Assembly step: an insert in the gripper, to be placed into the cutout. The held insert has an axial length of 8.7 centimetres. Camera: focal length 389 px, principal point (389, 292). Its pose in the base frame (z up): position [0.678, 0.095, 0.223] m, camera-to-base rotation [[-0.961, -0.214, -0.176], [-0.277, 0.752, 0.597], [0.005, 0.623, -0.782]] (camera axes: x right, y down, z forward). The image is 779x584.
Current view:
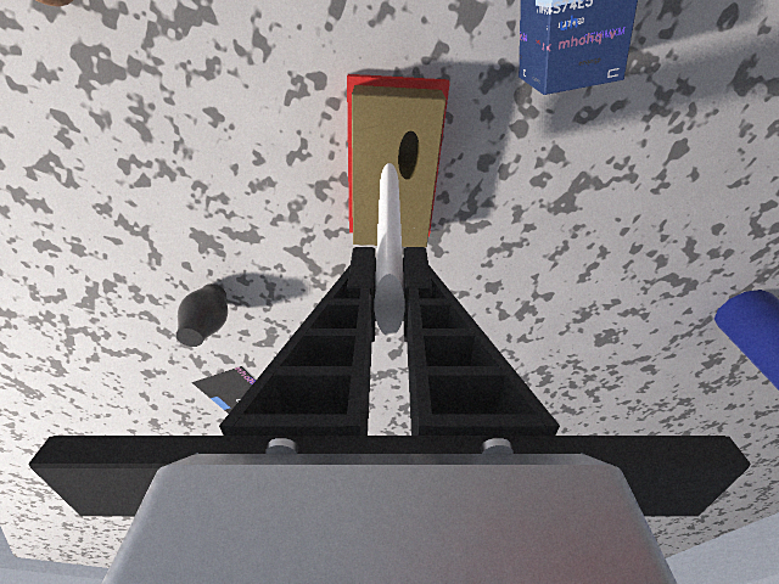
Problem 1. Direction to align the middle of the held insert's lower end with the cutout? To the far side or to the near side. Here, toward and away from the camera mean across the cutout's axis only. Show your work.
Tip at (389, 187), cutout at (408, 156)
Gap along the axis ≈ 27.0 mm
Pushed straight in, it lands at (389, 165)
Its miss has a component of 8.1 px to the far side
Scale that way ≈ 1.94 px/mm
Offset = 8.1 / 1.94 = 4.2 mm
Answer: near side
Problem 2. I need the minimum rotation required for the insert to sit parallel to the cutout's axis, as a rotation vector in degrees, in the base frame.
[-2, -1, 0]
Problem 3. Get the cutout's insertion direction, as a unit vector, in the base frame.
[0.00, 0.00, -1.00]
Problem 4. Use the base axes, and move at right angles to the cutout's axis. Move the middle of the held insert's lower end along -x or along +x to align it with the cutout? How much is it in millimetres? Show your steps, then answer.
Move right ≈ 10.3 mm, along [-0.94, -0.35, 0.00]
Move to the far side ≈ -4.1 mm, along [-0.35, 0.94, 0.00]
x: 10.3 × -0.94 + -4.1 × -0.35 = -8.2 mm
Answer: -x, 8.2 mm
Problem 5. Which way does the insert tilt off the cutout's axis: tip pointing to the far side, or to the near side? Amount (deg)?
far side, 2°
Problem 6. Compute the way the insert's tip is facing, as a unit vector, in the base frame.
[-0.01, 0.03, -1.00]
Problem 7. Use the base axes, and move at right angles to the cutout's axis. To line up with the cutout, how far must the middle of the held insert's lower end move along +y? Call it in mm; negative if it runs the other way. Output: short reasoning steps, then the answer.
Move right ≈ 10.3 mm, along [-0.94, -0.35, 0.00]
Move to the far side ≈ -4.1 mm, along [-0.35, 0.94, 0.00]
y: 10.3 × -0.35 + -4.1 × 0.94 = -7.5 mm
Answer: -7.5
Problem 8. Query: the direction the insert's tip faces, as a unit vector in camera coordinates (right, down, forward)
[0.00, -0.60, 0.80]
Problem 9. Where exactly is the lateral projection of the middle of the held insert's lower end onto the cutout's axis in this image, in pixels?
(411, 177)
